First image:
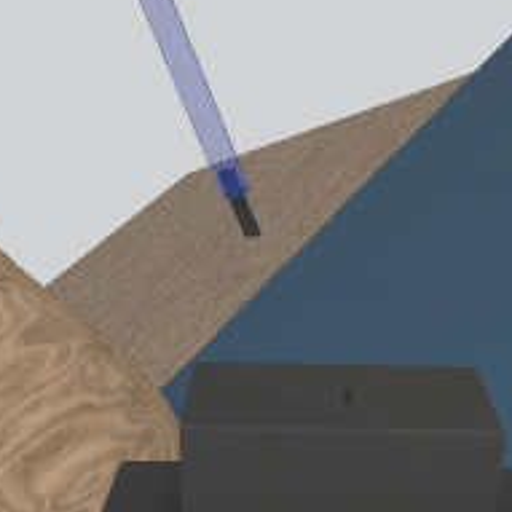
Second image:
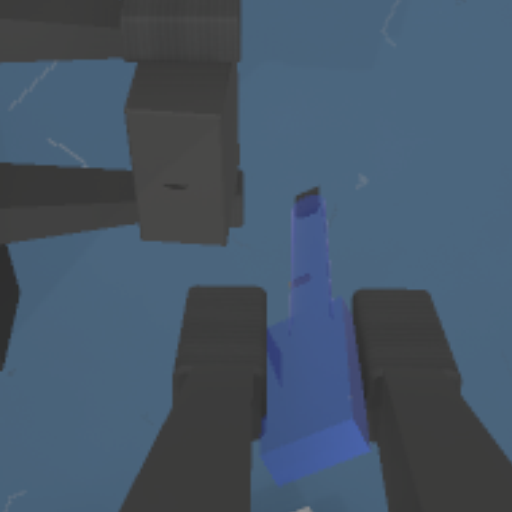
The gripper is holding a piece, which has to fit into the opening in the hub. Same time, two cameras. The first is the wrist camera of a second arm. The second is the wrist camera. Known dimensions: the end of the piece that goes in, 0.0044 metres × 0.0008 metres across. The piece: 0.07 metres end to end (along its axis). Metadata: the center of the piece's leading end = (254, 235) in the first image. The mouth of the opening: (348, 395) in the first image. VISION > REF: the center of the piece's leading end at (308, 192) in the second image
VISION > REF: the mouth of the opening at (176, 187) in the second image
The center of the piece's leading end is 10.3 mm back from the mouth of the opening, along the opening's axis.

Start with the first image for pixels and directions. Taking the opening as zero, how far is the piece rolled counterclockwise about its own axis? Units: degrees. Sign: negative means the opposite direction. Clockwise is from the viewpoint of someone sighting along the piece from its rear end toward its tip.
28
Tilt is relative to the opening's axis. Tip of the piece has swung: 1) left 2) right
2
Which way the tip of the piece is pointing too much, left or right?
It points too much to the right.
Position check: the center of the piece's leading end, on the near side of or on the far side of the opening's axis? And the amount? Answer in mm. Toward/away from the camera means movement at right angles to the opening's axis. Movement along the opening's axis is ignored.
Far side, 24.0 mm
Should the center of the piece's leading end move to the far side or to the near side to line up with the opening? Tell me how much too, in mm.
Near side, 24.0 mm
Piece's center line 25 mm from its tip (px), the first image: (170, 35)
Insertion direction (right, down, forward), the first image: [-0.02, 0.89, 0.45]
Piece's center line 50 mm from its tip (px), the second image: (312, 349)
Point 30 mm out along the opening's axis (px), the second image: (148, 317)
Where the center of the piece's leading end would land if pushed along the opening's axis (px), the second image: (311, 150)
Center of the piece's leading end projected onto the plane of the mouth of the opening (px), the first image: (253, 314)
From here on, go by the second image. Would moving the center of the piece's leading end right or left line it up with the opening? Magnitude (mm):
Left, 22.7 mm
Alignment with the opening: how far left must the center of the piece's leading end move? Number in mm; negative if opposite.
22.7
